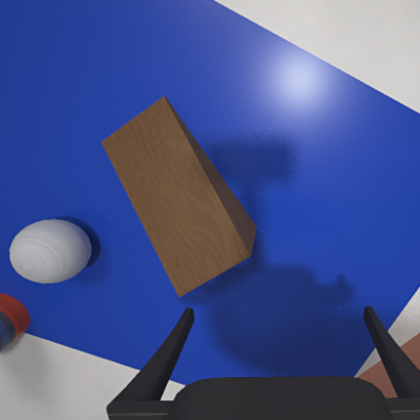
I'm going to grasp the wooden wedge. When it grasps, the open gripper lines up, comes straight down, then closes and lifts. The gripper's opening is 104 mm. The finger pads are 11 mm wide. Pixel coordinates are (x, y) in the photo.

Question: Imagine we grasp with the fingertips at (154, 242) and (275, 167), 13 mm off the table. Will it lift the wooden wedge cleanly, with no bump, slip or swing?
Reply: Yes.
